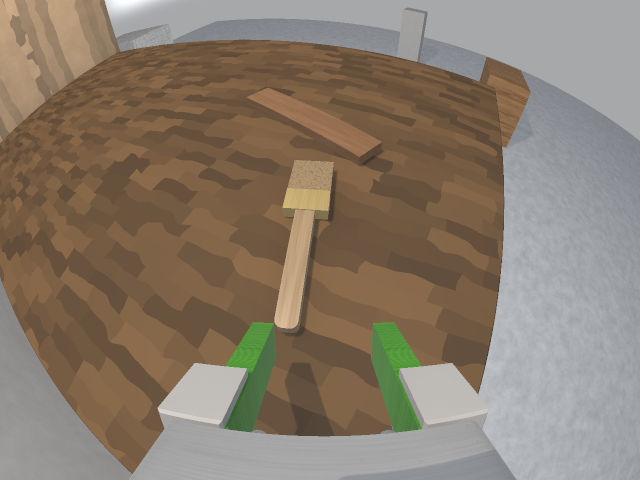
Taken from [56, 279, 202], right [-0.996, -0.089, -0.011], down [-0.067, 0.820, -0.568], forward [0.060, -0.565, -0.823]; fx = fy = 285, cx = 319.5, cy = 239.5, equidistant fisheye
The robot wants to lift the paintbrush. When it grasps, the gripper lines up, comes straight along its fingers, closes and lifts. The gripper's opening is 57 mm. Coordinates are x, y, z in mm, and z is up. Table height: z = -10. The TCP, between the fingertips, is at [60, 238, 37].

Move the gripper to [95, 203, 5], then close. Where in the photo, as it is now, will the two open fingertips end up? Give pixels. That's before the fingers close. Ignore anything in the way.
[243, 301] and [318, 303]

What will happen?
It's held firmly, and lifts cleanly.
